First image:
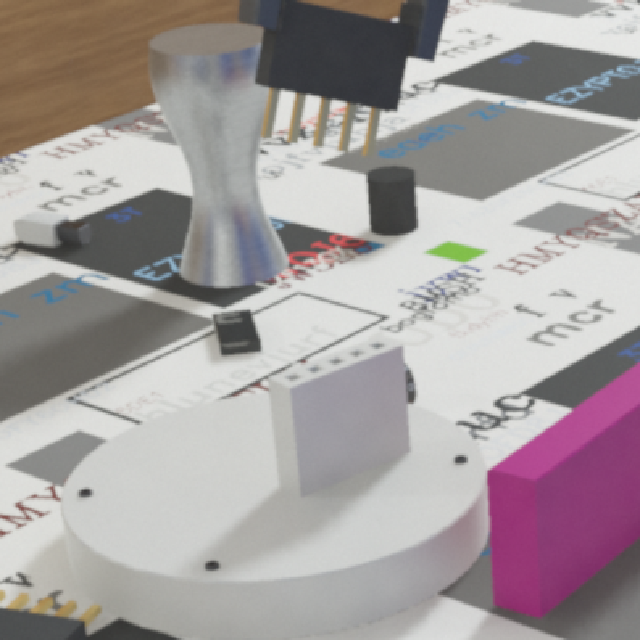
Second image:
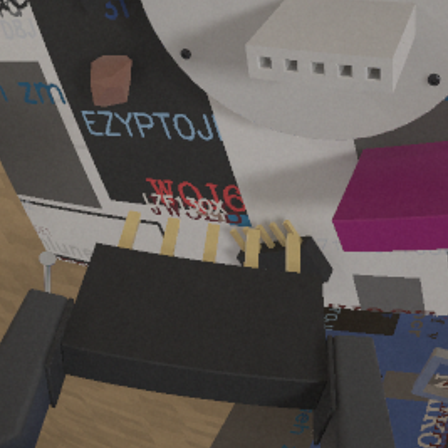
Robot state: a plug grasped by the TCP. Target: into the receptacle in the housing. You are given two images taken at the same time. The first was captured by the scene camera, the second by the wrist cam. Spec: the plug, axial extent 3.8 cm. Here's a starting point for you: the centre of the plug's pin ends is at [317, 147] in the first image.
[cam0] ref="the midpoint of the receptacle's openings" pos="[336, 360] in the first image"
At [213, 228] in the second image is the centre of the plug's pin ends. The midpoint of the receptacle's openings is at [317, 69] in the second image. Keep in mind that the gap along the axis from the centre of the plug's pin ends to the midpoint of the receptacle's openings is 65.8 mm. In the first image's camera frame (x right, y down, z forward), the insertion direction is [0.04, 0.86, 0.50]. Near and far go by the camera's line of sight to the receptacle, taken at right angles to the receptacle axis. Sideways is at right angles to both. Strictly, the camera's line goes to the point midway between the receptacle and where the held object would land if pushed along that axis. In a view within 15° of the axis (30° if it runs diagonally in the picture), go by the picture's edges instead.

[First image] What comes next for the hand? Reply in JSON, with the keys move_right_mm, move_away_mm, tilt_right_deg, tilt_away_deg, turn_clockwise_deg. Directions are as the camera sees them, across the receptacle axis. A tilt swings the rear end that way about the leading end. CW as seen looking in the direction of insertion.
{"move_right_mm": -0.1, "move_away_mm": 0.2, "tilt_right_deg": -16, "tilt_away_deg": -14, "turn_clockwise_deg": -13}

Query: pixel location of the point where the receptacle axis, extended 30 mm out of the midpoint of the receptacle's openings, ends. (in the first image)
[327, 266]

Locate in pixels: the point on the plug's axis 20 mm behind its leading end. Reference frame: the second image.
[202, 301]

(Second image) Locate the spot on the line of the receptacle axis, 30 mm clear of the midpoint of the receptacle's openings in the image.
[278, 129]

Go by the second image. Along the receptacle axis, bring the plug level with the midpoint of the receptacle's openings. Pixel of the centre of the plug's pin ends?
[317, 69]

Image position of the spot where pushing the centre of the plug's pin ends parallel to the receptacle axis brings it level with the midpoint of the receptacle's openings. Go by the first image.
[336, 361]
